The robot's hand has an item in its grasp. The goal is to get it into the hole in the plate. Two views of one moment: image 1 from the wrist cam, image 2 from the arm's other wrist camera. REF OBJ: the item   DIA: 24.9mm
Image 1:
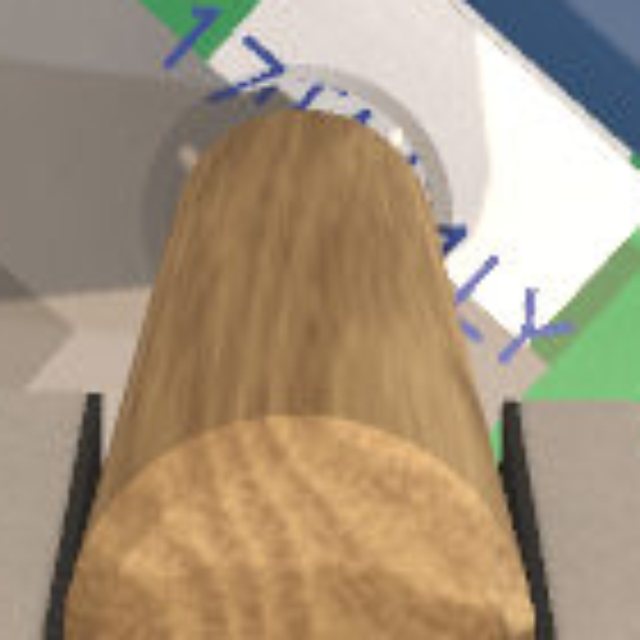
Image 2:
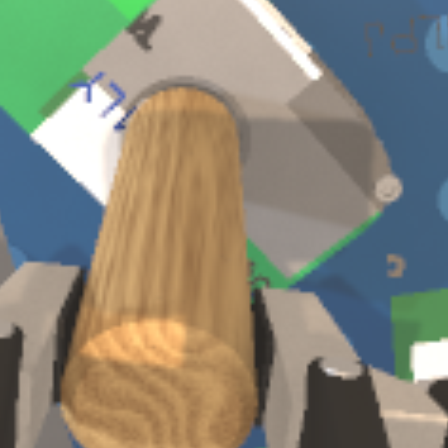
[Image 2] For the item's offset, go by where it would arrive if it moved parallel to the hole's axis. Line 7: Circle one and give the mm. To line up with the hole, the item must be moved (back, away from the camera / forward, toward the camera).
Back, away from the camera, 1.1 mm
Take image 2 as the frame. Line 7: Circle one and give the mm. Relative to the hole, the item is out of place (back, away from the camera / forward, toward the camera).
Forward, toward the camera, 1.1 mm
